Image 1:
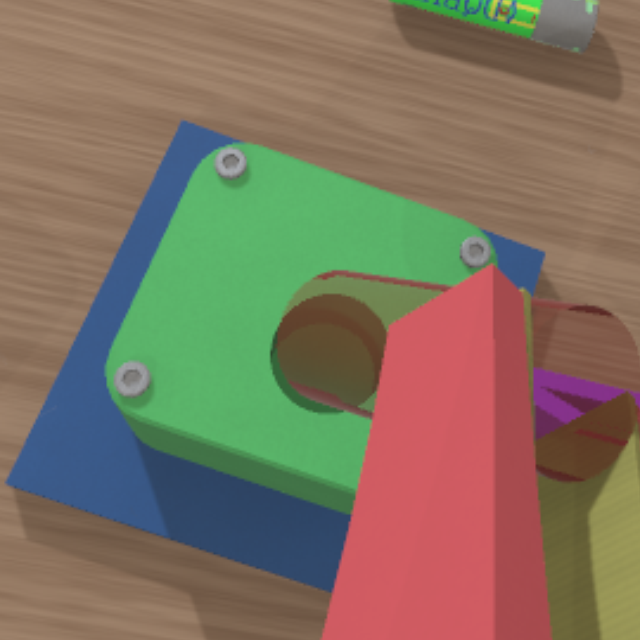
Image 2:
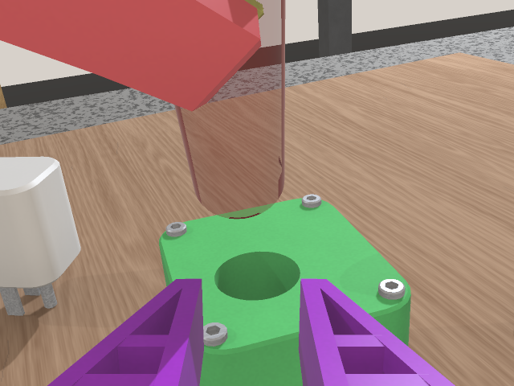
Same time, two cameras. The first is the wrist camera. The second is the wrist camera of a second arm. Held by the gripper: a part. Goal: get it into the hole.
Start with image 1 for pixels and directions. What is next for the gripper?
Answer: Swing the part's top 26 deg to the left and 15 deg toward the top of the picture, pivoting on its bottom. Move the part 1.3 mm to the right and 1.6 mm toward the top of the picture. Then slide it straight in.
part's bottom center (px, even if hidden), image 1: [333, 335]
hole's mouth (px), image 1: [330, 352]
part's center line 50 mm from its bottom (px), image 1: [539, 383]
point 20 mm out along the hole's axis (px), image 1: [340, 329]
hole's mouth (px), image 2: [257, 274]
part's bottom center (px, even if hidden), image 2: [239, 182]
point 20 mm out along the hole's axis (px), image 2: [250, 197]
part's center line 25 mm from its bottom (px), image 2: [230, 103]
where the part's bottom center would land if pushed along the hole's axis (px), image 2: [248, 274]
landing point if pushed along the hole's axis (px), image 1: [322, 361]
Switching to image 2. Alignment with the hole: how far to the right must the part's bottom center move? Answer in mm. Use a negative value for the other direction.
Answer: 2.0
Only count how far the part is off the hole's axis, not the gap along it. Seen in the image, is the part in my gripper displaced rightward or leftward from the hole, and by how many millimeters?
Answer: Leftward, 2.0 mm
